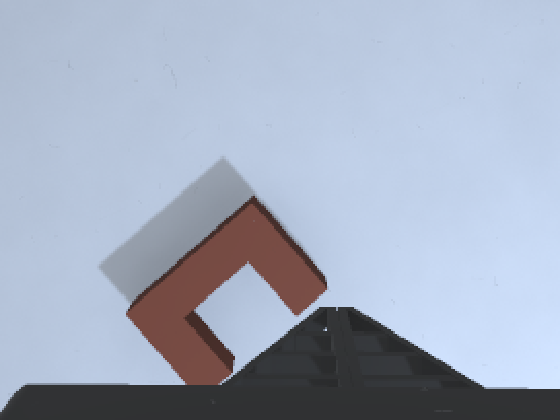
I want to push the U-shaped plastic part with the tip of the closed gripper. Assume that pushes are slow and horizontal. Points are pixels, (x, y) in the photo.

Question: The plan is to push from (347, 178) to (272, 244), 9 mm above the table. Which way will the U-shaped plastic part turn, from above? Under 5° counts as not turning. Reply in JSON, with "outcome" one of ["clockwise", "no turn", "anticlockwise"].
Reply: {"outcome": "no turn"}
